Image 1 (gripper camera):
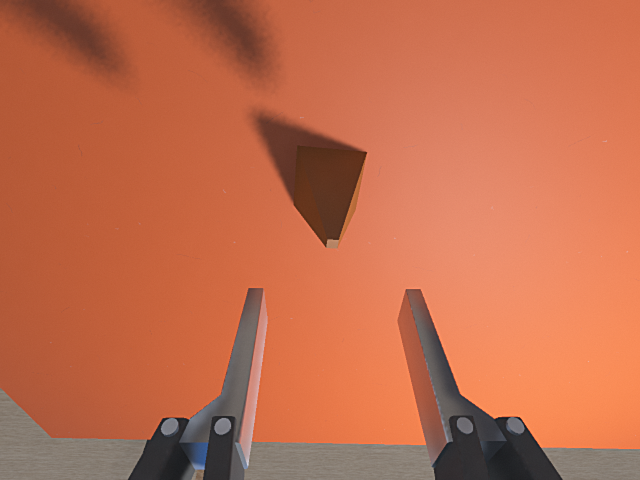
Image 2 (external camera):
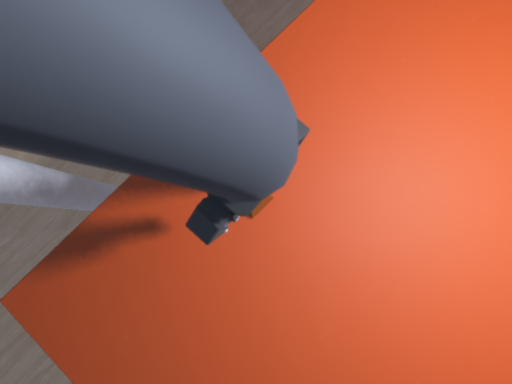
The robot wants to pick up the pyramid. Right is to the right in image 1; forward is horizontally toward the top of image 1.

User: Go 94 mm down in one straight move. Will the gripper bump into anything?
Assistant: No
